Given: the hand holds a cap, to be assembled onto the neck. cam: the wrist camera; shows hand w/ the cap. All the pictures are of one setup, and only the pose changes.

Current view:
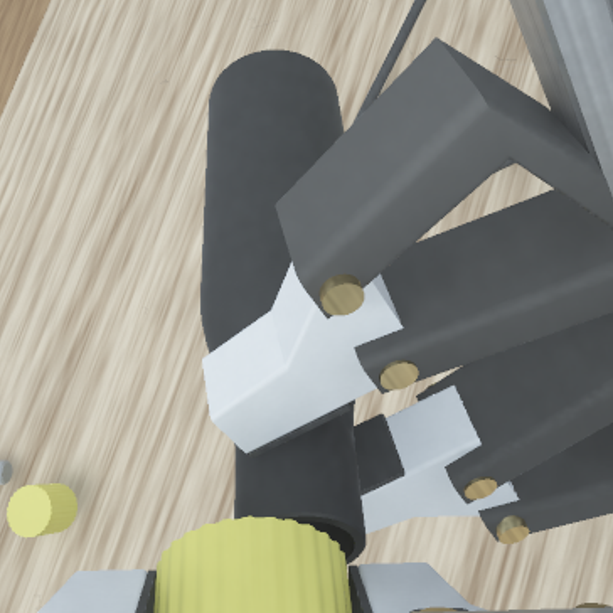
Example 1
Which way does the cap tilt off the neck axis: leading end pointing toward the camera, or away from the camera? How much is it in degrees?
Away, 4 degrees
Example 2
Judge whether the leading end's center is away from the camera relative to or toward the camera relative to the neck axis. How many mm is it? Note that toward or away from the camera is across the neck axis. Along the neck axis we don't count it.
Away, 1 mm

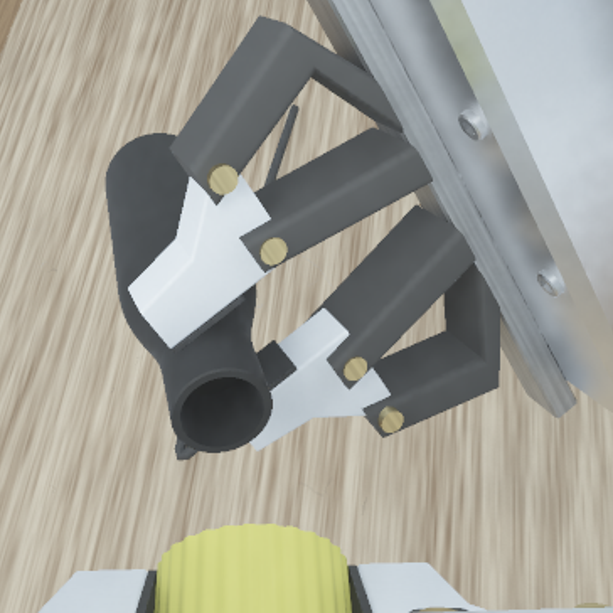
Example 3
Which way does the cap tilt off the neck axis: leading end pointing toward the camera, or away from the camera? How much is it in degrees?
Toward, 15 degrees
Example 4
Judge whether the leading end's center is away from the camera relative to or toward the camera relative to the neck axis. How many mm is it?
Toward, 1 mm
